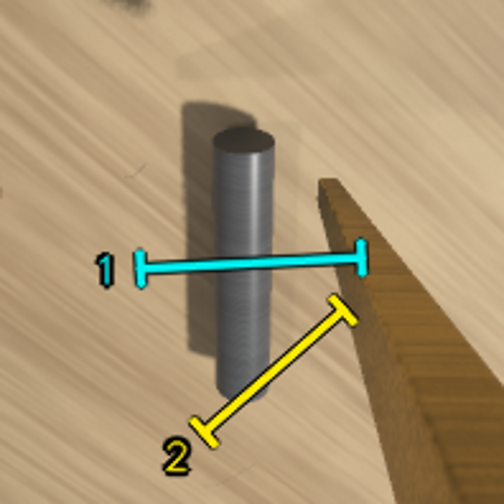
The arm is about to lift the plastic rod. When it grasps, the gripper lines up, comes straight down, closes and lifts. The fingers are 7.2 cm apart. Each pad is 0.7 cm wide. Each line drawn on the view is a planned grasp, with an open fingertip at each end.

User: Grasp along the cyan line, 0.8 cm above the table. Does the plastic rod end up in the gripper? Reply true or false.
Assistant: true
